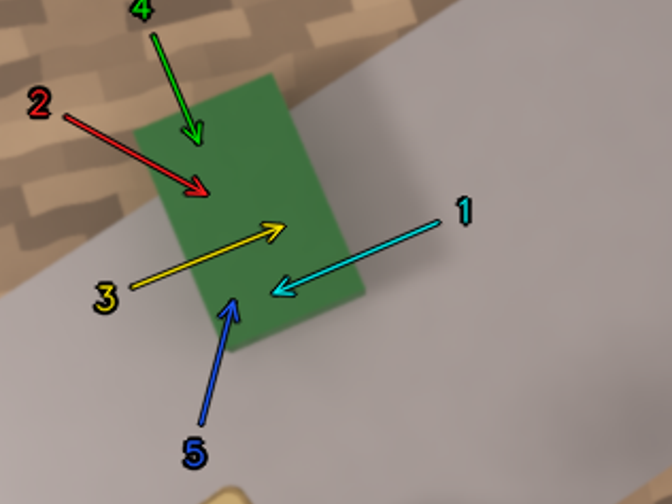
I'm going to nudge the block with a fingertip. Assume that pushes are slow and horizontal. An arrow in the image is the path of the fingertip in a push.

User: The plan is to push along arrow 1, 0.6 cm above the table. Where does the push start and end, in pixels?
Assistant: From [438, 222] to [274, 292]

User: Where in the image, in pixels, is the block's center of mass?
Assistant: [251, 215]

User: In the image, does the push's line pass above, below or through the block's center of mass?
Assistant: Below it

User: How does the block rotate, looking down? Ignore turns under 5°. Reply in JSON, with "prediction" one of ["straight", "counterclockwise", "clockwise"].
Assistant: {"prediction": "clockwise"}
